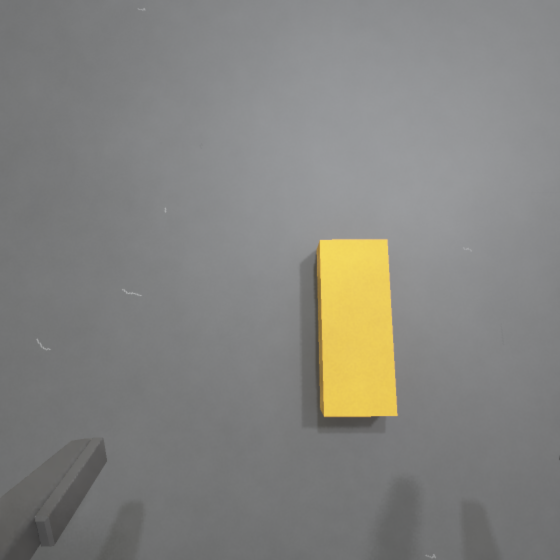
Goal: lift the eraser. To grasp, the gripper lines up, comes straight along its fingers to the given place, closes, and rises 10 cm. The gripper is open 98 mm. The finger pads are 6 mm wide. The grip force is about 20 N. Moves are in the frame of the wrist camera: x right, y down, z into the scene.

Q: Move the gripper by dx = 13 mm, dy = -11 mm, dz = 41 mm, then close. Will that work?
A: Yes
